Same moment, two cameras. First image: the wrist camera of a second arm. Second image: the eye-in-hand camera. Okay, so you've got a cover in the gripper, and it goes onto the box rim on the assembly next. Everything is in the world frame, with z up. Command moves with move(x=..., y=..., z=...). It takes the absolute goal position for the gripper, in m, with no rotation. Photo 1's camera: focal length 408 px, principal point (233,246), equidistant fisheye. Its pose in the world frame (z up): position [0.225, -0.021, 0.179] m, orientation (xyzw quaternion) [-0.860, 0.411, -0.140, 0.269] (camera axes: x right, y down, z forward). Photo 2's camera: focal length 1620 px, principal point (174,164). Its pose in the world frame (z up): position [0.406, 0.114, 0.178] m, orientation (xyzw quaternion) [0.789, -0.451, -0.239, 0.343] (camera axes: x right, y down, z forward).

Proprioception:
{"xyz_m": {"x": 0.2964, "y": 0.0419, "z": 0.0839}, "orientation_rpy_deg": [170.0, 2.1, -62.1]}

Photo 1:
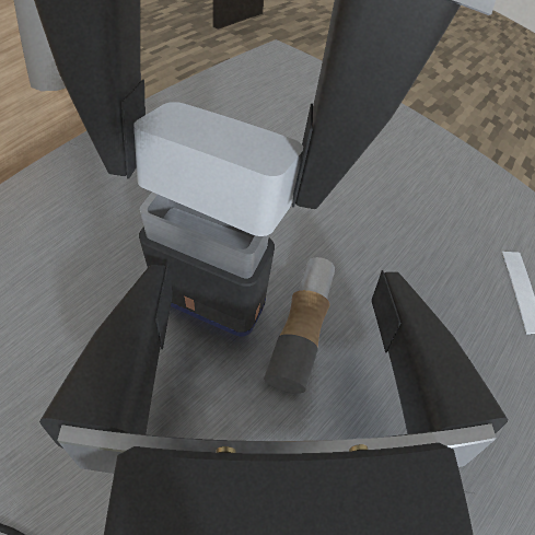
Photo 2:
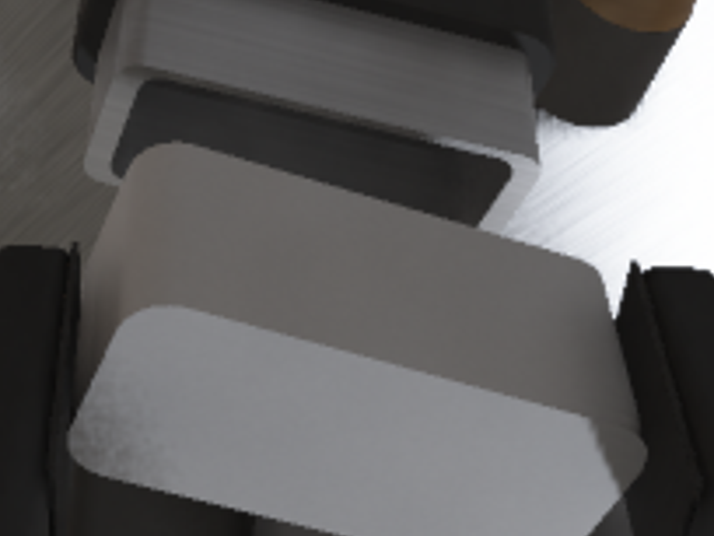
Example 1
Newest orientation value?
[170.0, 2.1, -62.1]
